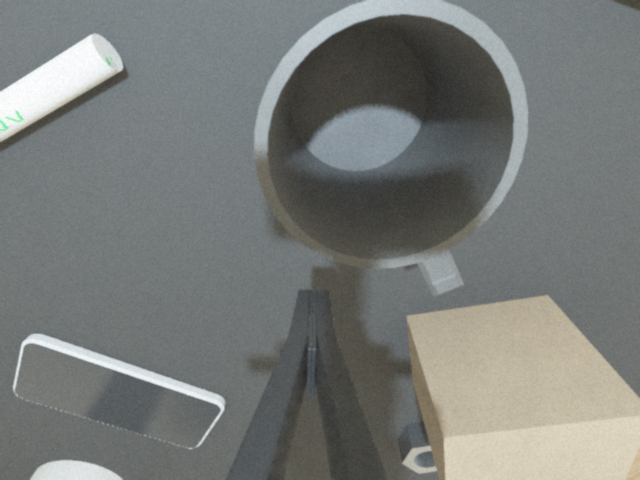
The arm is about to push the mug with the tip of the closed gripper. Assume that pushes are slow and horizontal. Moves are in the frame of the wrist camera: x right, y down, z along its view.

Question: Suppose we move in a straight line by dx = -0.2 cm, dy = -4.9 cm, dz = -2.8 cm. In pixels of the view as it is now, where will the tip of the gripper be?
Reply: (305, 179)

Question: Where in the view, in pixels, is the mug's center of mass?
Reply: (373, 134)

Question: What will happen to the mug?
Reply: It slides, and turns clockwise by about 30° (seen from above).

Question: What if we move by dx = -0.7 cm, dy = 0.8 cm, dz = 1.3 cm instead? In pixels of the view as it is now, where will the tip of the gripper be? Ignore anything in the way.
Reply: (297, 326)

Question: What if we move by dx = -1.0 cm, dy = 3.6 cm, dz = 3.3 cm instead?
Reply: (293, 371)

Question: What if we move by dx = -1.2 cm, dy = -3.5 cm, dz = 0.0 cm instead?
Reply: (282, 226)

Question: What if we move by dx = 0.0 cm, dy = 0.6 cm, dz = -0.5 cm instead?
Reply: (312, 332)
